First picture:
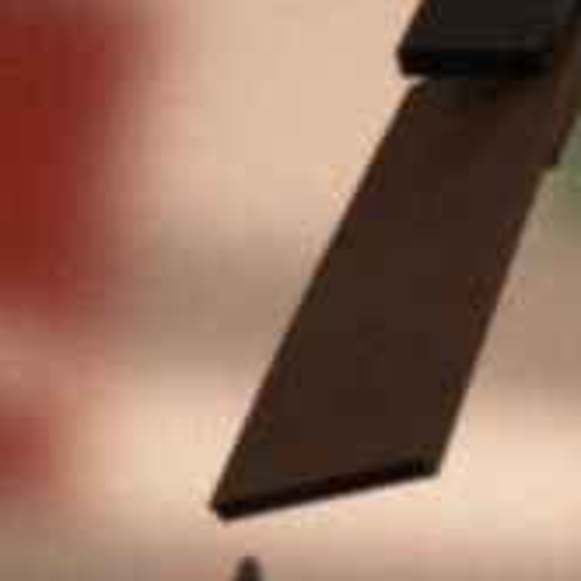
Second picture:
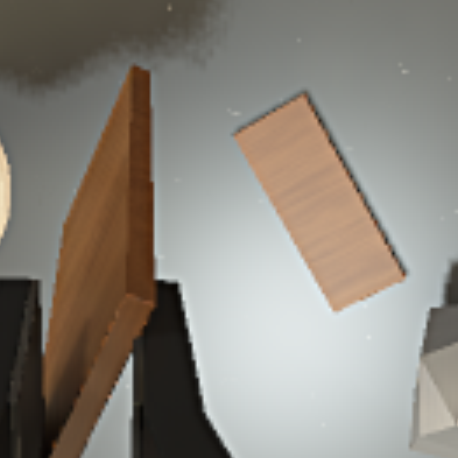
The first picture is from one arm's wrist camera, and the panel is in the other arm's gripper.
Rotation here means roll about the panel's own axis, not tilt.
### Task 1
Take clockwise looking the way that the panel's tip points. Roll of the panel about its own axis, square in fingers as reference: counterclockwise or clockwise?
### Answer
clockwise
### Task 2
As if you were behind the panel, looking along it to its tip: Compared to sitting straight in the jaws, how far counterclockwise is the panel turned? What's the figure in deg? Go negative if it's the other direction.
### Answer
-22
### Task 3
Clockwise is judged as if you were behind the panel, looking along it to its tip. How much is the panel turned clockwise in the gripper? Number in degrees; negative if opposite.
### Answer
22
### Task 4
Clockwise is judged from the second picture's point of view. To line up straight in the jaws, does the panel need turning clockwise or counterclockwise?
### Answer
counterclockwise
